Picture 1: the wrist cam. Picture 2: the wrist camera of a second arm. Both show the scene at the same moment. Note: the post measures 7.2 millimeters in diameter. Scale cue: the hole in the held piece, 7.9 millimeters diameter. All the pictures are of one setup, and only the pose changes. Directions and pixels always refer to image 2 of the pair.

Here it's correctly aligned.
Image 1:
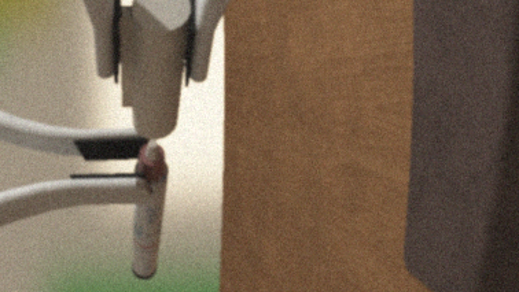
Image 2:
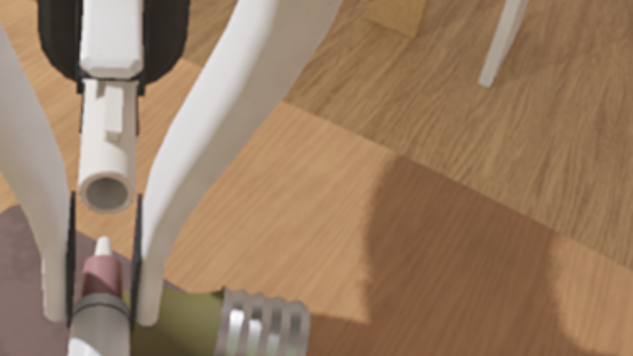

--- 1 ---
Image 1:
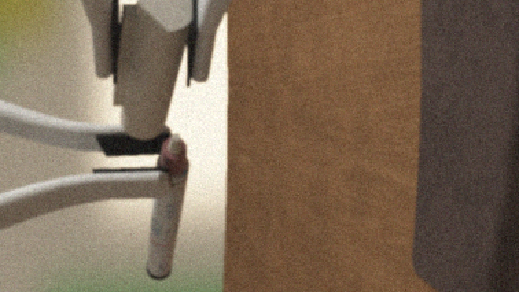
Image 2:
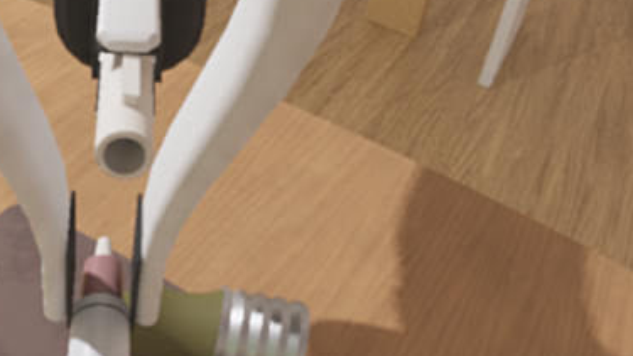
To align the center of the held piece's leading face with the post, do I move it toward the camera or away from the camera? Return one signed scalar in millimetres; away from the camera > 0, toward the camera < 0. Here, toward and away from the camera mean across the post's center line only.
8.4
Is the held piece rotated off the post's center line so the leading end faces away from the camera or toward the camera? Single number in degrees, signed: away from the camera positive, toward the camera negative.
-4.6

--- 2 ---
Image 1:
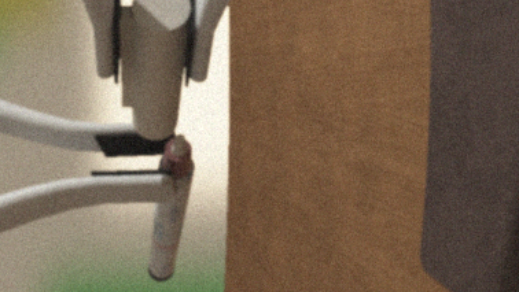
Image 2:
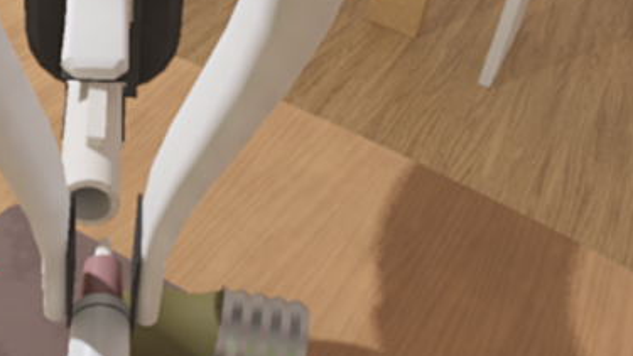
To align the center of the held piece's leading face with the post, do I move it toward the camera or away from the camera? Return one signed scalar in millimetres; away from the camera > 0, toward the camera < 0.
6.1
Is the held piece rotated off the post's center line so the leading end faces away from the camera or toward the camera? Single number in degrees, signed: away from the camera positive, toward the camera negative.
0.1
